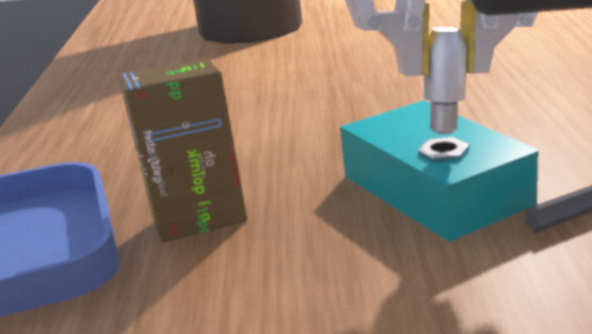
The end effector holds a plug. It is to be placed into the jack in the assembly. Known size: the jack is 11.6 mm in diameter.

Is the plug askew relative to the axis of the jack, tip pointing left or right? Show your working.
Tip at (443, 132)
30 mm back along its center line: (445, 58)
If it were straight, that would be at (440, 61)
The difference has a component of 5.0 px right
At about 2.55 px/mm, that's 5.0 / 2.55 = 2.0 mm
Its upper end leans asin(2.0 / 30) = 4° that way, so its tip points left
=> left
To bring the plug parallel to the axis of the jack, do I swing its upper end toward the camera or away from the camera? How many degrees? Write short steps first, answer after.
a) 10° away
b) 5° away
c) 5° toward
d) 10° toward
If it were straight, the plug would be seen about 67° from end-on
It's seen about 77° from end-on
Its upper end leans 77 - 67 = 10° away from the camera, so its tip points toward the camera
=> d
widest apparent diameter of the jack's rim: 28 px
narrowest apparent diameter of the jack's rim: 11 px
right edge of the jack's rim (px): (457, 146)
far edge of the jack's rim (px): (443, 141)
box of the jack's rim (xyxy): [429, 141, 457, 152]
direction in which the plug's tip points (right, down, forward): [-0.01, 0.94, 0.34]
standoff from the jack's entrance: 6.9 mm
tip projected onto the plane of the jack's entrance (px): (444, 147)
